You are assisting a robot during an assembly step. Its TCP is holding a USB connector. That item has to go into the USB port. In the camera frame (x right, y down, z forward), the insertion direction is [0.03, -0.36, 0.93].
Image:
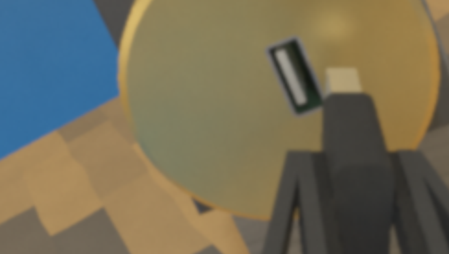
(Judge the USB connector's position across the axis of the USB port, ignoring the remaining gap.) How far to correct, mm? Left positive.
6.1 mm

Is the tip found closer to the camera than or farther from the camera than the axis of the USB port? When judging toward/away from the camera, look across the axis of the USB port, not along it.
farther

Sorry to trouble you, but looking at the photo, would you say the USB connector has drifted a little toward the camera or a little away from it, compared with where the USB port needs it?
away

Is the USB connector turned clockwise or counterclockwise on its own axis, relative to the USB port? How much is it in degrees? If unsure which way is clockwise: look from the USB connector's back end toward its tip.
clockwise, 23.1°
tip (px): (340, 104)
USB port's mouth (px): (296, 77)
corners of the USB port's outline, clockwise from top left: (267, 49), (296, 37), (325, 105), (296, 115)
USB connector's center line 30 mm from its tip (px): (358, 202)
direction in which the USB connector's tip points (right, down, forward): [0.03, -0.36, 0.93]
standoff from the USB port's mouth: 6.8 mm
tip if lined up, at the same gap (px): (298, 94)
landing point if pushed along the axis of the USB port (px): (336, 86)
